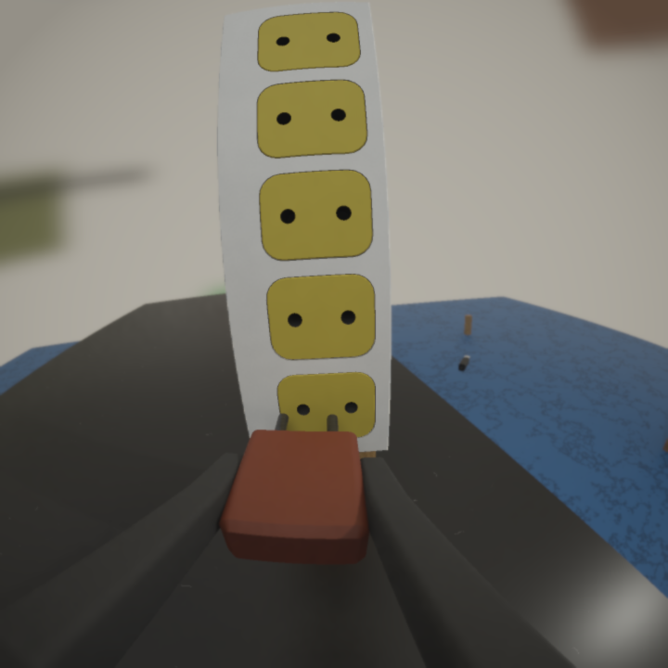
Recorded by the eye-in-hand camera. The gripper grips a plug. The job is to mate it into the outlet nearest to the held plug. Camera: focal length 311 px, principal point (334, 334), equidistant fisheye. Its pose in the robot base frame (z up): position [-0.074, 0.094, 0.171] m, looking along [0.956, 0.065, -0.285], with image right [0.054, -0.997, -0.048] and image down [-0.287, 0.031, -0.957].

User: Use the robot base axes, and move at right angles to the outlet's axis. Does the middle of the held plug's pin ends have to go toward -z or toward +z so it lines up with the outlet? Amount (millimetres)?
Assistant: 1.5 mm +z

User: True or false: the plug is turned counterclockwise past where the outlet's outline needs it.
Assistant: False

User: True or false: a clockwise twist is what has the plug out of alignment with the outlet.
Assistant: True

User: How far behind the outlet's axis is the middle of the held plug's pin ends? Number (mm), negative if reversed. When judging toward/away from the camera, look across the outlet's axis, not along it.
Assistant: +2.5

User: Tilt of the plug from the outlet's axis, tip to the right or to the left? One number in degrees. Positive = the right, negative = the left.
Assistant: 0

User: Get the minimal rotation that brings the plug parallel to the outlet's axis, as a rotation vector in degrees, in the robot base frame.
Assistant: [0, 0, 0]

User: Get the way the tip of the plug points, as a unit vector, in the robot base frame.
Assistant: [1.00, 0.07, 0.00]

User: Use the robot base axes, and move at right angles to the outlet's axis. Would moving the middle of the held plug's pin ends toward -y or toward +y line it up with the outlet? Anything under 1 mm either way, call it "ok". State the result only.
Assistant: -y

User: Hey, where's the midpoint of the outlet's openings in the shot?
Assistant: (327, 408)

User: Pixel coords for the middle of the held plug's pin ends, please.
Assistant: (307, 417)

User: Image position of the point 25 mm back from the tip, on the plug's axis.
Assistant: (303, 458)

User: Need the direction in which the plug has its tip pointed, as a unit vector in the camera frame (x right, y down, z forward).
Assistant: [-0.01, -0.28, 0.96]

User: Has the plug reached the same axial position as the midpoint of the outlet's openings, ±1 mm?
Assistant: No

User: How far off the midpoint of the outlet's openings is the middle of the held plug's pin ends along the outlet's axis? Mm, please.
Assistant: 3.8 mm

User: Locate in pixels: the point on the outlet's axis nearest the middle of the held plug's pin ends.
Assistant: (327, 413)

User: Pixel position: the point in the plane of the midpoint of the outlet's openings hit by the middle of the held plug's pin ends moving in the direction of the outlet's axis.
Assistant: (308, 412)
